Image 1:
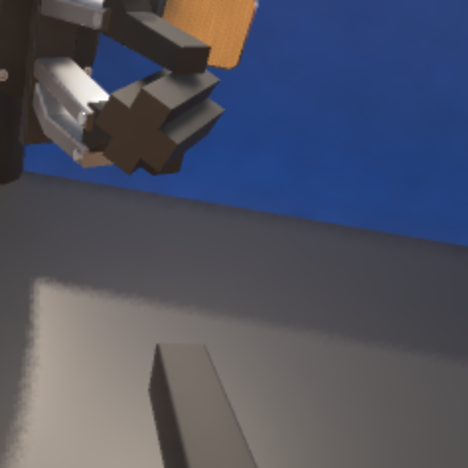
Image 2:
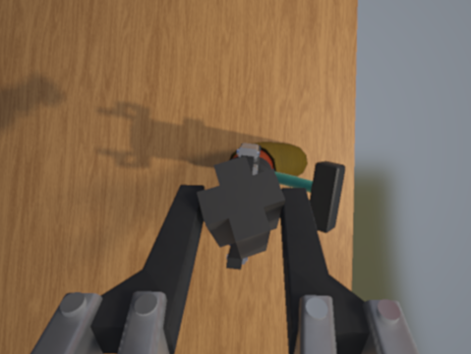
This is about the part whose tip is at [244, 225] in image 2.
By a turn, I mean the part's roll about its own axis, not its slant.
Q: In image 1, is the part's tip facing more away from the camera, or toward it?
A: Toward
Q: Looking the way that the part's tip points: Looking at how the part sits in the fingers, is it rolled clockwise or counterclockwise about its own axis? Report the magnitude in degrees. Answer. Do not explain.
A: Counterclockwise, 19.7 degrees
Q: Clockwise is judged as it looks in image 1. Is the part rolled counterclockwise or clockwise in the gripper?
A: Clockwise
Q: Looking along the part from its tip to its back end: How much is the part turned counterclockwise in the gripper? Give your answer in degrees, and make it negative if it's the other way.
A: -19.7
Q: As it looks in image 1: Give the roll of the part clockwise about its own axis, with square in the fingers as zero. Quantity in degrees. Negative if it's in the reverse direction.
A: 19.7
